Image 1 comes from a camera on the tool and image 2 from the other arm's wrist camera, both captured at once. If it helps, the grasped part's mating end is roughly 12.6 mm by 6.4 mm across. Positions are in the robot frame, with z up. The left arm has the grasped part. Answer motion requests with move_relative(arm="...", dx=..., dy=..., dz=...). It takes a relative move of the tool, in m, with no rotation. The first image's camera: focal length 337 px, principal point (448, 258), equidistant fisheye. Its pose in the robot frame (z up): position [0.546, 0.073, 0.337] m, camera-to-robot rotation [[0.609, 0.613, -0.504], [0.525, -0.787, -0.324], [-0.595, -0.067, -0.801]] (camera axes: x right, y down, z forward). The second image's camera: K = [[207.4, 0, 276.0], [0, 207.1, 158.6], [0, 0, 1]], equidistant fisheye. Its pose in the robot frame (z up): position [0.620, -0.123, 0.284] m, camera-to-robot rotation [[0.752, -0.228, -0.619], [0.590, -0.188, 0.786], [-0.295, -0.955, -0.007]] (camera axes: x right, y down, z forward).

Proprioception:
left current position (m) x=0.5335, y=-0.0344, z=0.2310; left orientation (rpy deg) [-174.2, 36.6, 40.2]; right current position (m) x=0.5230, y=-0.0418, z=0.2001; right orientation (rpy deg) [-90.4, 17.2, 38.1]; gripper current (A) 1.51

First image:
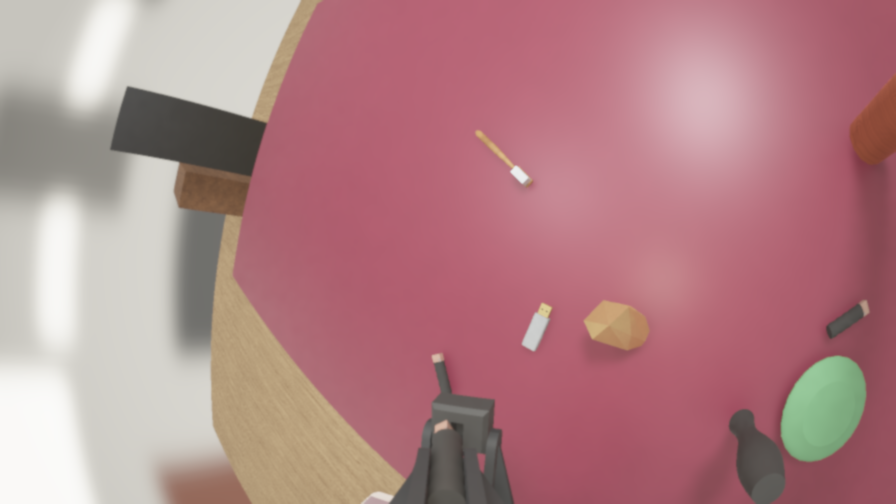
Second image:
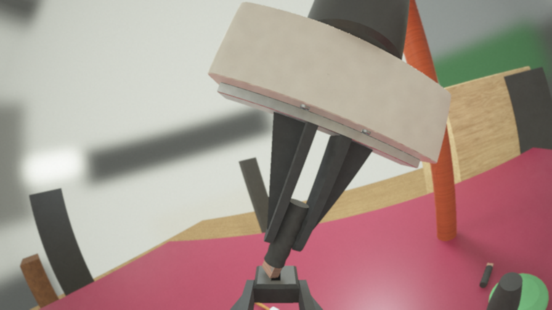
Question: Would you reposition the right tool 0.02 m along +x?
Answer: move_relative(arm="right", dx=0.0200, dy=0.0000, dz=0.0000)
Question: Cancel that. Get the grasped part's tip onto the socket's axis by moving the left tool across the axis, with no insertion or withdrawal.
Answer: move_relative(arm="left", dx=0.0041, dy=0.0012, dz=-0.0014)
